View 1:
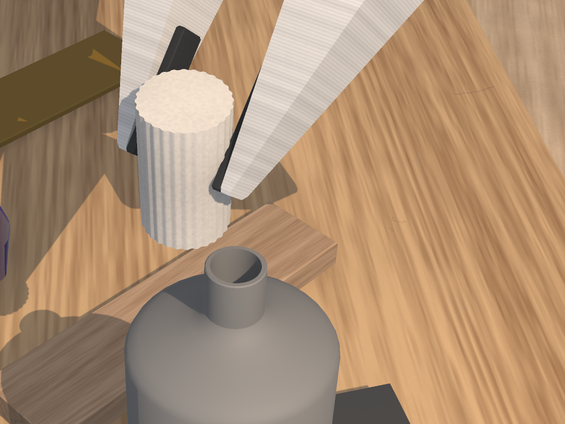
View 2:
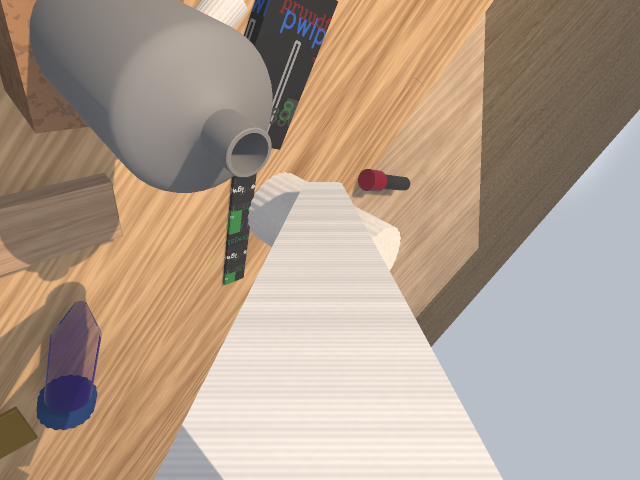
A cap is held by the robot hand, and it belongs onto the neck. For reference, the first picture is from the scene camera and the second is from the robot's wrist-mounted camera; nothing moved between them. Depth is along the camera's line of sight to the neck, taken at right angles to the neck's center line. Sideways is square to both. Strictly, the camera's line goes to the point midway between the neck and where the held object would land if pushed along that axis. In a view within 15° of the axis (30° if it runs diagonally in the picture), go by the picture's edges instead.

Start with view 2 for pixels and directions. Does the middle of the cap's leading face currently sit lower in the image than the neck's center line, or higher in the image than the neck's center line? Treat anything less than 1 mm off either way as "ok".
lower
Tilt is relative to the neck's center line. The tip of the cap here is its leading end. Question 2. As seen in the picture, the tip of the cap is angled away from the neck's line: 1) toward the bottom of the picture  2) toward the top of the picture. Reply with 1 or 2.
1
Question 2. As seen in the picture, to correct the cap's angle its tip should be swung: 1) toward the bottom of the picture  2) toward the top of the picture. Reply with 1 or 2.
2
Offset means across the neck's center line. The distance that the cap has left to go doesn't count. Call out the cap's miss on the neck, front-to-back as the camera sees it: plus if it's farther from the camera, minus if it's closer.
+10.4 mm
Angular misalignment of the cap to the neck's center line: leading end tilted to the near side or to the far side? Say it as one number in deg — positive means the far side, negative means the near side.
0
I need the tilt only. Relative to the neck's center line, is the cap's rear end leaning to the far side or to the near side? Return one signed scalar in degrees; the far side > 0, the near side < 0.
0
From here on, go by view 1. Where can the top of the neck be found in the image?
(236, 265)
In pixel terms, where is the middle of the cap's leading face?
(185, 216)
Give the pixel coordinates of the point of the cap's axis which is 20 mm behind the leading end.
(185, 144)
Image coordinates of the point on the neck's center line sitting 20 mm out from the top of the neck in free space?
(238, 188)
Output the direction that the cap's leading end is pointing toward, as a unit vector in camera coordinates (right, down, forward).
[-0.05, 0.69, 0.72]
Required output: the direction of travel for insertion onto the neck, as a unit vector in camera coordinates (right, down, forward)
[-0.05, 0.78, 0.63]
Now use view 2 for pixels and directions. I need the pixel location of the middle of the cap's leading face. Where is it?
(276, 206)
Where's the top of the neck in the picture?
(250, 153)
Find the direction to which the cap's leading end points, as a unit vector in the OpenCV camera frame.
[-0.73, -0.44, 0.52]
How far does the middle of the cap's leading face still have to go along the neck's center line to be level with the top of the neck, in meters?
0.0077 m
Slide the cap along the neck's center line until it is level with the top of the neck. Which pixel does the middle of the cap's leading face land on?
(258, 191)
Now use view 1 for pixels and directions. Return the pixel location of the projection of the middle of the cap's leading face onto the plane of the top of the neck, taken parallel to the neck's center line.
(185, 245)
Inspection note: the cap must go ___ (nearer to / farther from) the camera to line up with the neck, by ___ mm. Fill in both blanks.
Nearer to, 6.0 mm
